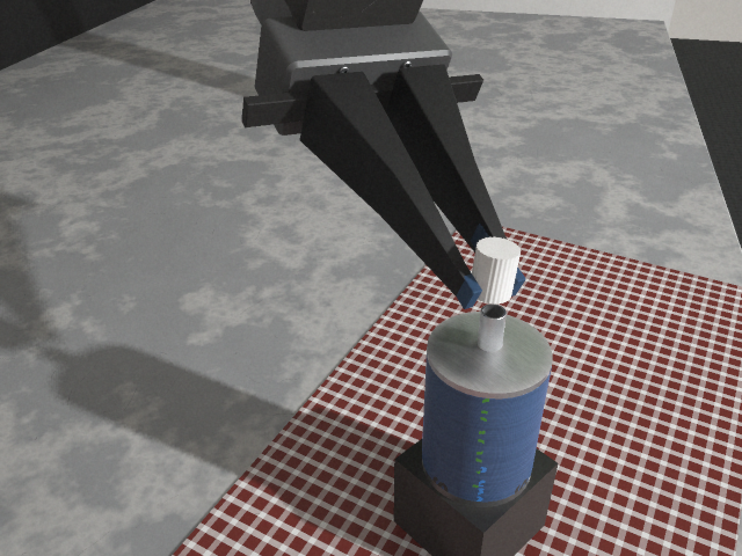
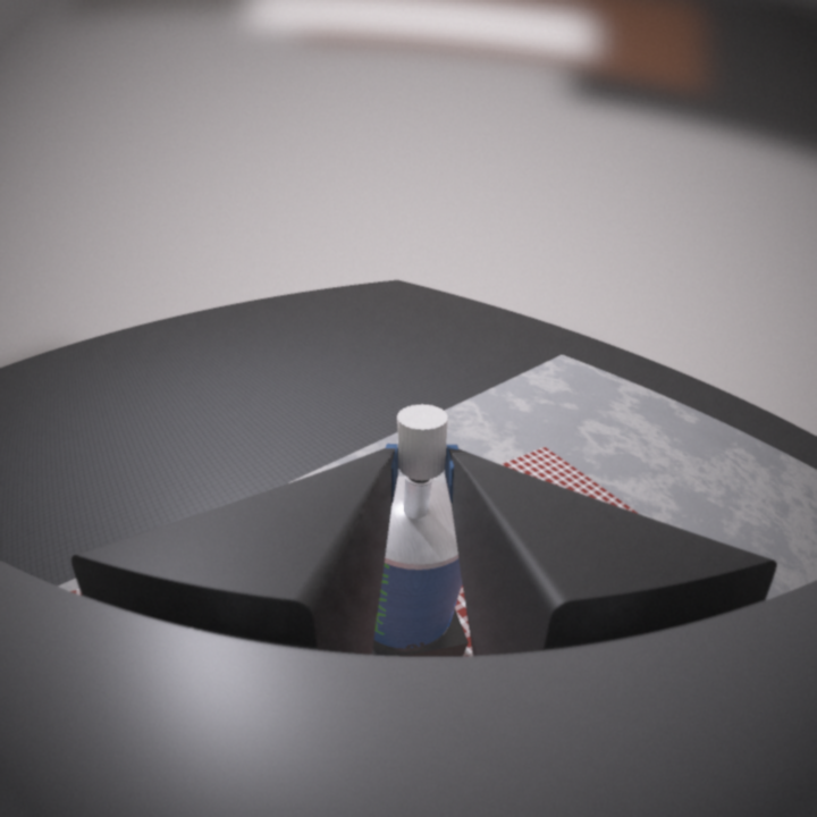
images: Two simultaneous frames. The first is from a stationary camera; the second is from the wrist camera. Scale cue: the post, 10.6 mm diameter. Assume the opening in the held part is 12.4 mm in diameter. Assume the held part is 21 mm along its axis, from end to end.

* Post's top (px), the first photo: (493, 311)
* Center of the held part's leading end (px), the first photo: (490, 291)
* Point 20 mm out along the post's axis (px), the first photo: (498, 271)
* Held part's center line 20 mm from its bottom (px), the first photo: (498, 249)
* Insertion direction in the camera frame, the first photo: [0.01, 0.82, 0.57]
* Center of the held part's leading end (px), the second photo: (421, 465)
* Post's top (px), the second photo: (419, 476)
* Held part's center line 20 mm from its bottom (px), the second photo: (422, 418)
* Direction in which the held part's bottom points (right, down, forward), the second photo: [0.00, 0.88, 0.47]
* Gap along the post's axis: 7.8 mm
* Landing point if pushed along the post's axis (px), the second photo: (419, 482)
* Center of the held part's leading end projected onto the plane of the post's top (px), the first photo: (488, 307)
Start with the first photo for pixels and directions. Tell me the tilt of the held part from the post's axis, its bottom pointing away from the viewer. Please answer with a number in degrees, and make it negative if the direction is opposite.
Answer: -3
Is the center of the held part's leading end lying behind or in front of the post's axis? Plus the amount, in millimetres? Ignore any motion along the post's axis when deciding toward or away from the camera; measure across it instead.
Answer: Behind, 2.4 mm
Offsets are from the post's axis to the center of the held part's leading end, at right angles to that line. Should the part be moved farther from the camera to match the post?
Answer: No
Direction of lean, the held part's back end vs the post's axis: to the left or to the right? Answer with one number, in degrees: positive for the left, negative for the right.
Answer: -4
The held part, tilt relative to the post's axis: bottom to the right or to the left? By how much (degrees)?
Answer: Left, 4°
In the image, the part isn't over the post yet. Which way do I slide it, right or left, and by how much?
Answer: Right, 2.3 mm
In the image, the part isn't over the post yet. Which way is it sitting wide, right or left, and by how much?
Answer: Left, 2.3 mm
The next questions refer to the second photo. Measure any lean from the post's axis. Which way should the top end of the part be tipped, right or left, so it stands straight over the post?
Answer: It should be tipped right.
